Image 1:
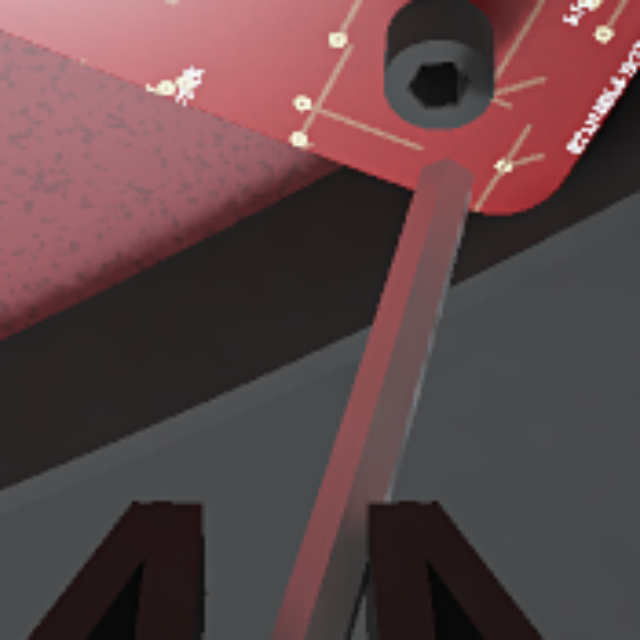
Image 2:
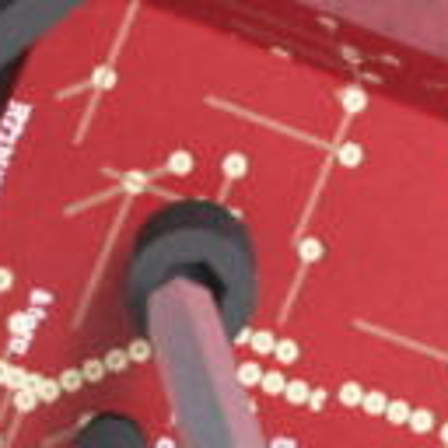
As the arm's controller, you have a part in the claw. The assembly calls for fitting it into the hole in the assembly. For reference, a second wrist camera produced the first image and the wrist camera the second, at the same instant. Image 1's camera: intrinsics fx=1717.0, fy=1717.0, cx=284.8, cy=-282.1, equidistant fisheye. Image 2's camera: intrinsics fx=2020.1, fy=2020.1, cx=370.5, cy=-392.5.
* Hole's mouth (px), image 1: [439, 86]
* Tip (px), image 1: [447, 179]
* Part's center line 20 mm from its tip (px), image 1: [390, 377]
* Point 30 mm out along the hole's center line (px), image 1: [433, 408]
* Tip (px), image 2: [178, 308]
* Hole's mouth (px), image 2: [191, 294]
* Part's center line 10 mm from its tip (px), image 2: [206, 397]
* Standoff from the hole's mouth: 8 mm
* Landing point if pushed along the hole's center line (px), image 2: [179, 259]
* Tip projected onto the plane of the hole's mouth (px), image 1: [448, 110]

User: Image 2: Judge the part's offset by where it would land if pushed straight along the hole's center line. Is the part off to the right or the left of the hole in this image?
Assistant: The left

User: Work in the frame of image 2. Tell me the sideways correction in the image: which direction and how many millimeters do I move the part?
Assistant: Right, 1 mm

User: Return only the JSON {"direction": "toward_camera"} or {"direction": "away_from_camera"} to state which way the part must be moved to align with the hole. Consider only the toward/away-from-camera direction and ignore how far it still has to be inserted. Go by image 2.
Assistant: {"direction": "away_from_camera"}

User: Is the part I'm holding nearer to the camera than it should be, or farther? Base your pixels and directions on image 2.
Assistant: It's nearer than it should be.

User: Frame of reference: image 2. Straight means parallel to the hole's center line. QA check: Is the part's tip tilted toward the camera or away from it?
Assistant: The tip is tilted 4° toward the camera.

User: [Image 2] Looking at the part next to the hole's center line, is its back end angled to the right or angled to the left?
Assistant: Right

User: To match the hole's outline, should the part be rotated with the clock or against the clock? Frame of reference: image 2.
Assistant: with

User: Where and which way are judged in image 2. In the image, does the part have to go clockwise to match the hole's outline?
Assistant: Yes.

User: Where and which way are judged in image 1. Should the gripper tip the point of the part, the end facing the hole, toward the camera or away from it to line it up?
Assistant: Toward the camera

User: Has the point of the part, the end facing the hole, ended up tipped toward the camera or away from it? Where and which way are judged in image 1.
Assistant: Away from it
